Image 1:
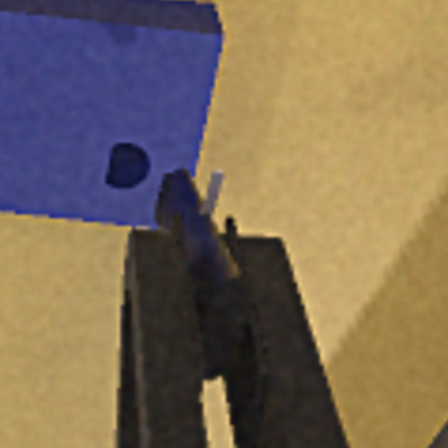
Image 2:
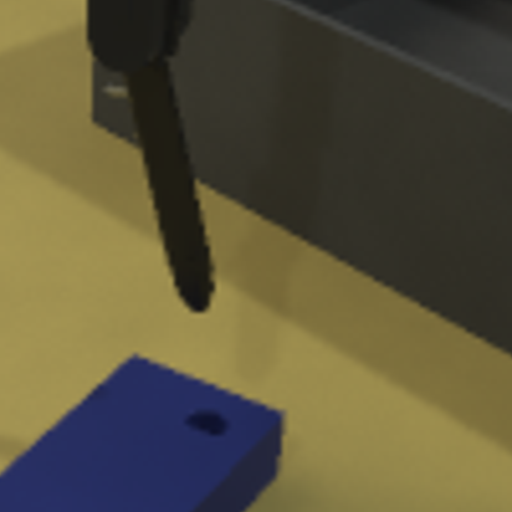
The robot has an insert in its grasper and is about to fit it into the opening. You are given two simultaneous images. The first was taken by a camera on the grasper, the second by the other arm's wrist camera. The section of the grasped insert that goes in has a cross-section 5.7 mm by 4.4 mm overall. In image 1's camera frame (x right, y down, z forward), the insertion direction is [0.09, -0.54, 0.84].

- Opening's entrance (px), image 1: (124, 166)
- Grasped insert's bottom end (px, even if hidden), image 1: (170, 192)
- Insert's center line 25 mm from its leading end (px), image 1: (186, 233)
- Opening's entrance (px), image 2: (207, 423)
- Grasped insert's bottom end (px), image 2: (200, 310)
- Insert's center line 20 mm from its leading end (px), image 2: (172, 190)
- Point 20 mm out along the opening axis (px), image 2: (217, 313)
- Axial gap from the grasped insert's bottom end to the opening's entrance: 16 mm
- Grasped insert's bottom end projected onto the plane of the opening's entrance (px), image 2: (192, 399)
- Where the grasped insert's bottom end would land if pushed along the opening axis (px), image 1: (161, 135)
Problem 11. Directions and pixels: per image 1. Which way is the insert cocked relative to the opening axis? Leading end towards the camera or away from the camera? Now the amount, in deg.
17° away
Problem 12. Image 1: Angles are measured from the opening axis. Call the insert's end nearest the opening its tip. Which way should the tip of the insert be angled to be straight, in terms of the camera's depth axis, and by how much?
Toward the camera, 17°
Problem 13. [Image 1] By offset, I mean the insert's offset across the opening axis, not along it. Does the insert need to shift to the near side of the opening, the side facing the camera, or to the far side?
far
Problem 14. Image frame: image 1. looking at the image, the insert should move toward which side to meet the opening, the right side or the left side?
the left side
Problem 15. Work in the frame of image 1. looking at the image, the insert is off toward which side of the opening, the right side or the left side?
the right side
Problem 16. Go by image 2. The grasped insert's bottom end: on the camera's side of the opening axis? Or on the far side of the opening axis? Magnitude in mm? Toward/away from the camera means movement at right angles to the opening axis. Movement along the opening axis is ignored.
6 mm to the far side
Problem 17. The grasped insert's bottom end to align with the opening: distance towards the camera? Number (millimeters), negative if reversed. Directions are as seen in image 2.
6
